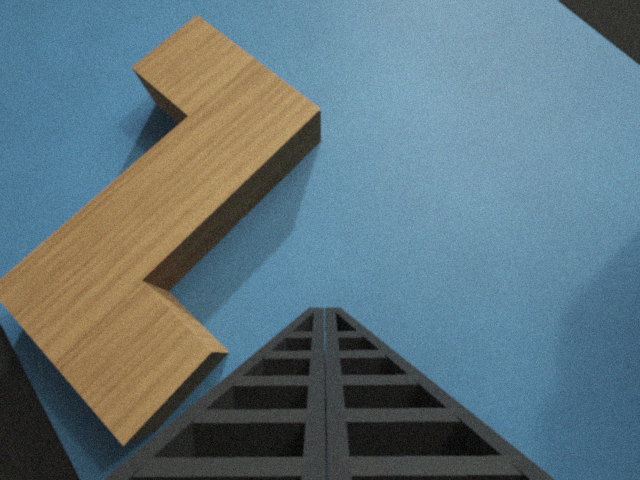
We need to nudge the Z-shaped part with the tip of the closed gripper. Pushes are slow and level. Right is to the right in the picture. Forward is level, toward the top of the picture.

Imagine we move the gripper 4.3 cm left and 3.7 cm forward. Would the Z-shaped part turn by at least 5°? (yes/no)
no
